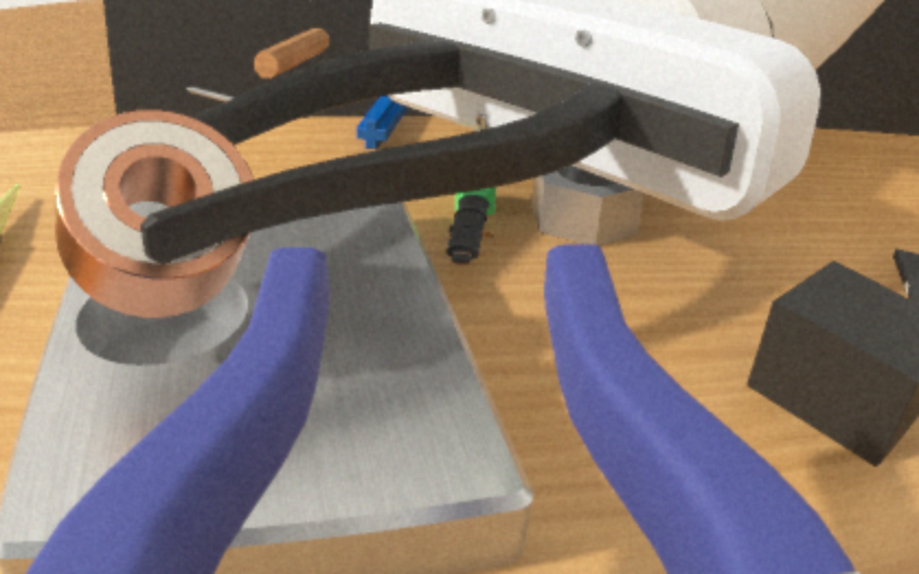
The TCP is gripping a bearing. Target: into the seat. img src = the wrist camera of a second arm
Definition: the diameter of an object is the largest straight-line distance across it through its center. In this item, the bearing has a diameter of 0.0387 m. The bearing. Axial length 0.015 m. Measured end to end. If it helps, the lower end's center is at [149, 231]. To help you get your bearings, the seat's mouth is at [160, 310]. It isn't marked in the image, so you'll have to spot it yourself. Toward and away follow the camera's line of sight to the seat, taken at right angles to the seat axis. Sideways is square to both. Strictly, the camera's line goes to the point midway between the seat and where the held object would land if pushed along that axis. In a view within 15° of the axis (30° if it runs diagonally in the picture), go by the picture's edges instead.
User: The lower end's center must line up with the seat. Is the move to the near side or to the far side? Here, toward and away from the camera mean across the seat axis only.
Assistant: Far side

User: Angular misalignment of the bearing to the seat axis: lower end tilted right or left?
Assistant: Left

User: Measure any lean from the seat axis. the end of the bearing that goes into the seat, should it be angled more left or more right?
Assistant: right

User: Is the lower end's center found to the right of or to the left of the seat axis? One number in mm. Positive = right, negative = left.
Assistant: 0.6

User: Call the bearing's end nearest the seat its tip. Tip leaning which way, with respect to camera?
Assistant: Away from the camera.

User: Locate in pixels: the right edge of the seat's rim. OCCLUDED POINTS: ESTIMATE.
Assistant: [246, 294]

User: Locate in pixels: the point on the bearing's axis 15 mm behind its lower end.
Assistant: [158, 187]

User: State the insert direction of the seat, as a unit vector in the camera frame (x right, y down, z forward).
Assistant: [-0.03, 0.87, 0.50]

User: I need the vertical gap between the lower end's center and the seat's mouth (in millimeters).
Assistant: 22.2 mm

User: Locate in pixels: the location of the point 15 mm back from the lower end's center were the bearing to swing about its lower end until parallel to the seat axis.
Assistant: [139, 162]

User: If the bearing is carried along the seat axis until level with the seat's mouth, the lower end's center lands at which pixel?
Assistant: [165, 322]
